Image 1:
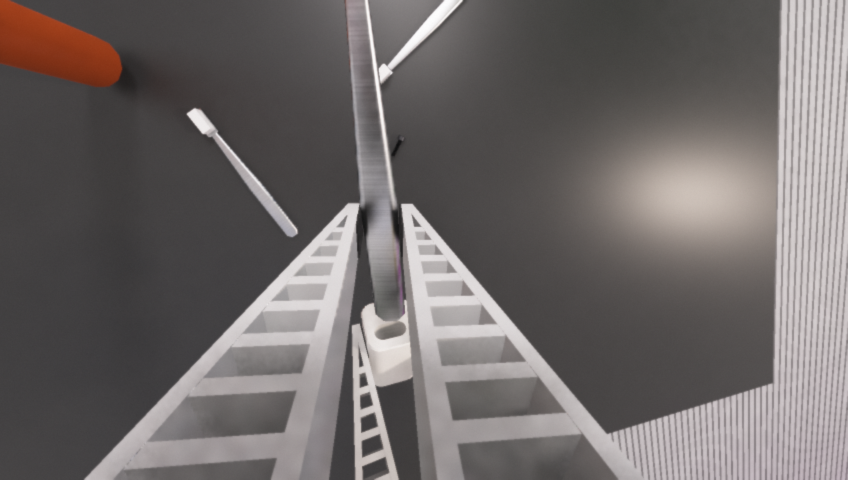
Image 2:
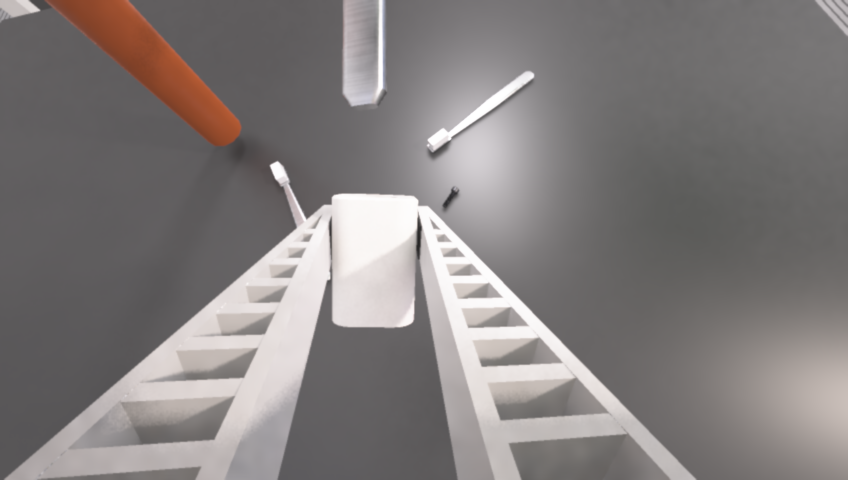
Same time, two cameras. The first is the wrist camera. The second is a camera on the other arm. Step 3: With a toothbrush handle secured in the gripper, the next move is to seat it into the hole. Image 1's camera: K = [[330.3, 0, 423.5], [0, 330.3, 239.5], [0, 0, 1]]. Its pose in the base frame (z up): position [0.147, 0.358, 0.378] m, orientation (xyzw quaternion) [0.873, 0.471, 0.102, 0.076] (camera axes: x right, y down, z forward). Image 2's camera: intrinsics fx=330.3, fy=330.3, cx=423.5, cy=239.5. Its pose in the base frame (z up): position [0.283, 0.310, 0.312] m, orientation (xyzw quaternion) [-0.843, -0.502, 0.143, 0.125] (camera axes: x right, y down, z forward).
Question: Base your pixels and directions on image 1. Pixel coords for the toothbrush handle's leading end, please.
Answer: (390, 318)
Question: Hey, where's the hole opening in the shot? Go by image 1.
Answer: (390, 330)
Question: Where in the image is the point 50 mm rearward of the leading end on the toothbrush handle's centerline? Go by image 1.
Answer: (380, 224)
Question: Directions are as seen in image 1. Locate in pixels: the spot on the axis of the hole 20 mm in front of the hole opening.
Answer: (390, 308)
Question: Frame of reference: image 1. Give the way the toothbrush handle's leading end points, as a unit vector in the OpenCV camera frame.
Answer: [0.02, 0.85, 0.53]
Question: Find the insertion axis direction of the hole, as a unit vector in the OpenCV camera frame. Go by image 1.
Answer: [-0.07, 0.73, 0.68]
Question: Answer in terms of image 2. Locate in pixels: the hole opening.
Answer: (373, 196)
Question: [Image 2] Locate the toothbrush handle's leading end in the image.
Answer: (364, 107)
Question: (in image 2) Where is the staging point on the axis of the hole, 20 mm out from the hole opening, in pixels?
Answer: (374, 136)
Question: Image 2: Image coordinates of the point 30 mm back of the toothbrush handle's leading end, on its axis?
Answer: (364, 9)
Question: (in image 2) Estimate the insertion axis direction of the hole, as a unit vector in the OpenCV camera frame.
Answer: [-0.04, 0.99, 0.17]
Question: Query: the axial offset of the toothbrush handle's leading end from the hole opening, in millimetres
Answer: 26.8 mm
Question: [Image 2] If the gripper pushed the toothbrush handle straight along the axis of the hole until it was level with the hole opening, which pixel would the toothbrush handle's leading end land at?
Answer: (363, 197)
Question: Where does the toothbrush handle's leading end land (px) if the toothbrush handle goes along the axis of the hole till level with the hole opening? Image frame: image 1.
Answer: (390, 347)
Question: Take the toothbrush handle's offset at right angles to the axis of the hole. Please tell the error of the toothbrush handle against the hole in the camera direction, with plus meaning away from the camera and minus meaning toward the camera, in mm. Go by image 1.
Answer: -10.4 mm
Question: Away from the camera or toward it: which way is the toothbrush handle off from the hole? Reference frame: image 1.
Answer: toward
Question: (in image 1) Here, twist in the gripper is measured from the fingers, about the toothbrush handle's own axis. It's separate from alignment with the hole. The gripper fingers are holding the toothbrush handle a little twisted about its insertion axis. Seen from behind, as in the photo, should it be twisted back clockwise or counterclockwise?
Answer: Counterclockwise
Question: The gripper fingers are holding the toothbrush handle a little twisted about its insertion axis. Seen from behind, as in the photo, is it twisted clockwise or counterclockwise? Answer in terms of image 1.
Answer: Clockwise
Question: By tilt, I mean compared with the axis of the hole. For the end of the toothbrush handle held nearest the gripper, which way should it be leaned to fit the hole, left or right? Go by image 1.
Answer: right
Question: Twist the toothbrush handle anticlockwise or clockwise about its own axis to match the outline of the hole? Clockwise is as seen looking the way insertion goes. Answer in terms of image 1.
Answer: Anticlockwise
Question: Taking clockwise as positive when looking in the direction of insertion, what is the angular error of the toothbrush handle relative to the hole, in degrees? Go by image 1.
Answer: 20°
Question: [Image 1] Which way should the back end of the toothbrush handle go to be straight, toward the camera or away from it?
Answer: Toward the camera, by 11°.
